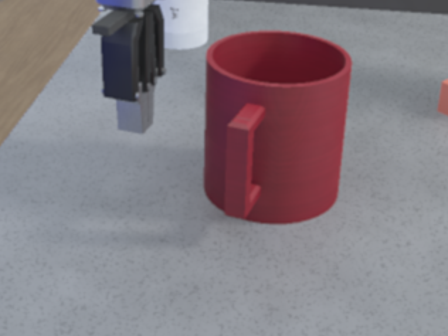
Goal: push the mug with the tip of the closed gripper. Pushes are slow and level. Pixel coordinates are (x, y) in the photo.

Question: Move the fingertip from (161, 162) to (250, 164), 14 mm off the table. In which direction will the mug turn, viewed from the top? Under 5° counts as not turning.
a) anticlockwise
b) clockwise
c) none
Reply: b
